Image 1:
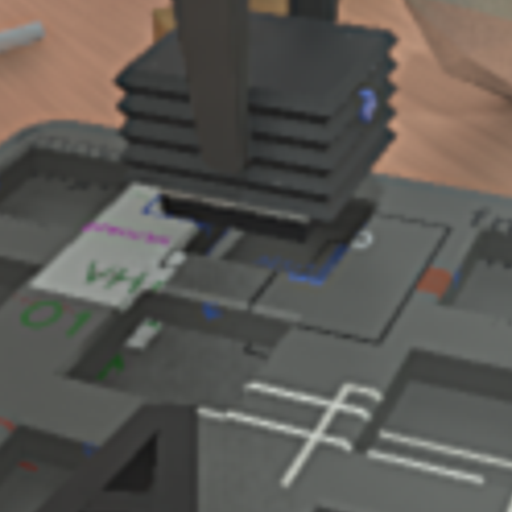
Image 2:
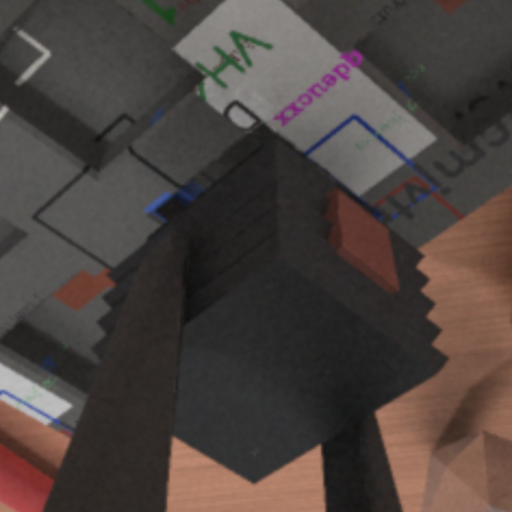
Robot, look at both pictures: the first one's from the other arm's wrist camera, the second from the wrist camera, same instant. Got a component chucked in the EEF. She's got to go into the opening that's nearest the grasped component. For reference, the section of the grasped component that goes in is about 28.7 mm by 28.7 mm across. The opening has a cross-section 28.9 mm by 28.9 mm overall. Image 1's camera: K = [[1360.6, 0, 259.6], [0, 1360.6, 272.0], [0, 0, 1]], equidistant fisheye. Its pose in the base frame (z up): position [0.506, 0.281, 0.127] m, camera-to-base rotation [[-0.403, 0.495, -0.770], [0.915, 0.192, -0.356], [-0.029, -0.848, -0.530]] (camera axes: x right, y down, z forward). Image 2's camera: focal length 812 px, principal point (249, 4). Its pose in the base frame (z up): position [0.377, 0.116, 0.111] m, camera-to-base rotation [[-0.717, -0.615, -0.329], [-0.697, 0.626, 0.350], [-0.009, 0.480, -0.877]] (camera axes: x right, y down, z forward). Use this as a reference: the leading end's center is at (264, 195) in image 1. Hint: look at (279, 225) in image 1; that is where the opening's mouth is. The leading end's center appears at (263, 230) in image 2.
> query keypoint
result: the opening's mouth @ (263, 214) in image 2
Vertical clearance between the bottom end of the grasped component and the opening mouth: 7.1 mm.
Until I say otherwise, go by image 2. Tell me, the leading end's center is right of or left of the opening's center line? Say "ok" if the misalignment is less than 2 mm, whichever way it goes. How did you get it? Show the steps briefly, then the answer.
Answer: Leading end at (263, 230), opening at (263, 214)
Gap along the axis ≈ 7.1 mm
Pushed straight in, it lands at (263, 202)
Its miss has a component of 0.0 px left
Scale that way ≈ 5.44 px/mm
Offset = 0.0 / 5.44 = 0.0 mm
Answer: ok
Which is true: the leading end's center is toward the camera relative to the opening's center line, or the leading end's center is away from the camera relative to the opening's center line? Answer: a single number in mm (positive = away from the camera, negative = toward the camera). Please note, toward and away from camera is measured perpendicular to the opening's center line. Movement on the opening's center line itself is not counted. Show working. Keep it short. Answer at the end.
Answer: Image 2: leading end at (263, 230), opening at (263, 214)
Image 1: leading end at (264, 195), opening at (279, 225)
Let g be the gap along the axis, d the offset away from image 2's camera, and s the offset to the right in image 2
s ≈ 0.0 mm
In image 2 it looks 2.7 mm out along the axis: 0.68 g + 0.73 d = 2.7
In image 1 it looks -2.8 mm across the axis (right is positive): 0.93 d - 0.36 s = -2.8
Solving: g = 7.2 mm, d = -3.0 mm
Answer: -3.0
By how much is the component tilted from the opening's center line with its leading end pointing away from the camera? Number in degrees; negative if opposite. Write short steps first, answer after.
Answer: Leading end at (263, 230)
20 mm back along its center line: (264, 325)
If it were straight, that would be at (264, 325)
The difference has a component of 0.0 px toward the camera
At about 4.5 px/mm, that's 0.0 / 4.5 = 0.0 mm
Its back end leans asin(0.0 / 20) = 0° that way
Answer: 0
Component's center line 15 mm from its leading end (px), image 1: (261, 122)
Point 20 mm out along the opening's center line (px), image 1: (277, 130)
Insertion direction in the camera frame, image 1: [0.03, 0.85, 0.53]
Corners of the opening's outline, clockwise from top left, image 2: (153, 215), (263, 125), (374, 214), (264, 293)
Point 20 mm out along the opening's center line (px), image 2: (264, 301)
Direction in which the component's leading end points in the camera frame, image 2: [0.01, -0.48, 0.88]
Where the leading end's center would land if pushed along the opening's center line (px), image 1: (265, 228)
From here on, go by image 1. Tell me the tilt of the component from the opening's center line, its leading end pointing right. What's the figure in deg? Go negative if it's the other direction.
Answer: 0
